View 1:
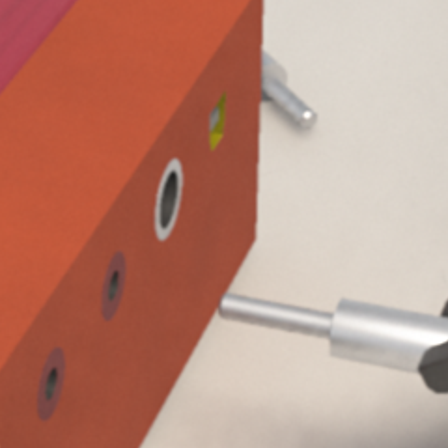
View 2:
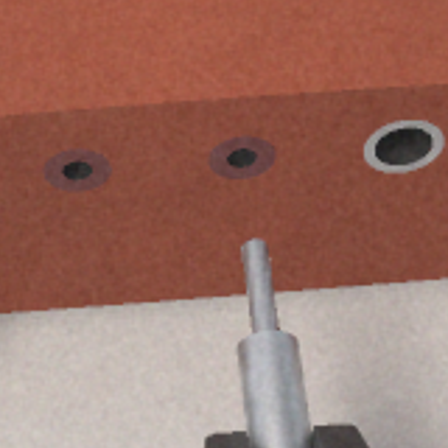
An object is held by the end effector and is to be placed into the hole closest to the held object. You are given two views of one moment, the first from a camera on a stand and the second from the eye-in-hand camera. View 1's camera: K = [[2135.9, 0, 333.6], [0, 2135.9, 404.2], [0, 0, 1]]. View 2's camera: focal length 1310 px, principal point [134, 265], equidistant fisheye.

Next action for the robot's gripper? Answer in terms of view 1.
It's lined up and straight, so guide it straight in.
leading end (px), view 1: [220, 304]
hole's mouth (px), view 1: [113, 286]
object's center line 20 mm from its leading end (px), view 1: [350, 329]
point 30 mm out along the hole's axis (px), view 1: [304, 323]
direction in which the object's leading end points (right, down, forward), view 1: [-0.96, -0.19, 0.18]
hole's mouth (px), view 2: [242, 158]
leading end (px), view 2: [254, 244]
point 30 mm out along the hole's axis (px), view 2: [263, 318]
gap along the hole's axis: 17.0 mm
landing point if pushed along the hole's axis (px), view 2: [242, 156]
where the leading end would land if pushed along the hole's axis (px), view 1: [113, 284]
